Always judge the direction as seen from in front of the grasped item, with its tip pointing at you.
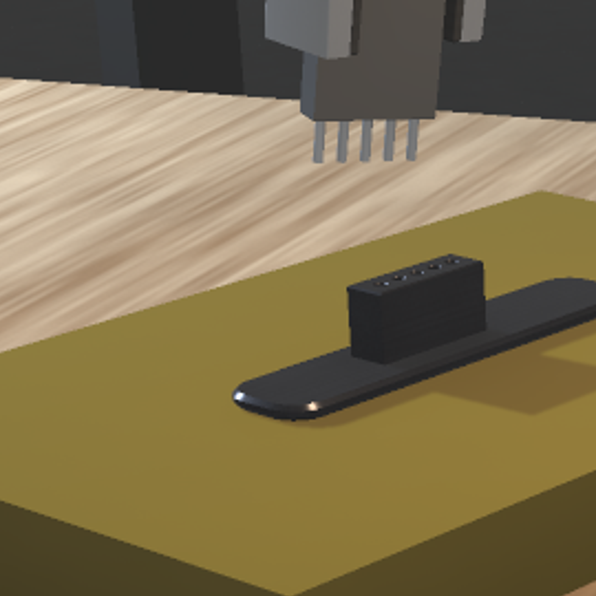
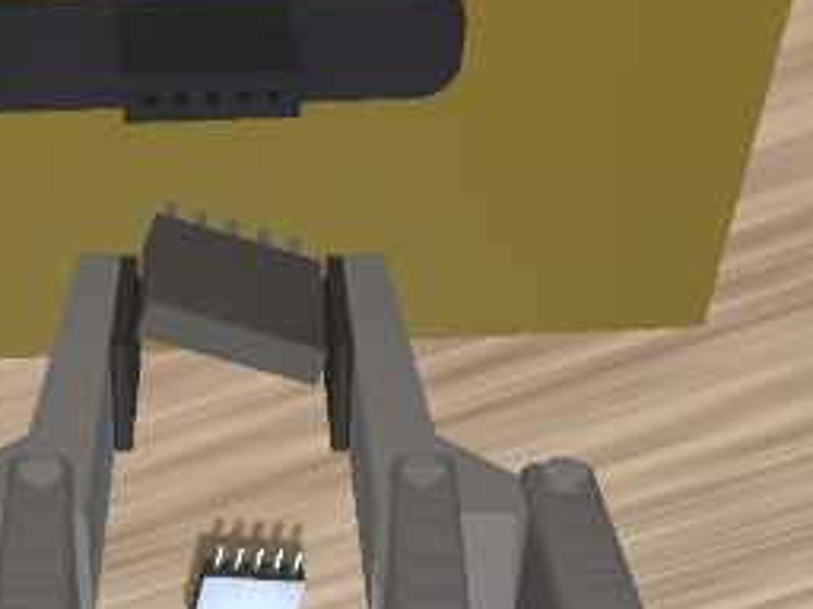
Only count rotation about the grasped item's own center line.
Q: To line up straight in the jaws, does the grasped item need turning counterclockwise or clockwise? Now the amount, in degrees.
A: Clockwise, 19°
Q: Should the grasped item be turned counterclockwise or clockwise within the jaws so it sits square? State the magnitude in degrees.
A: Clockwise, 19°
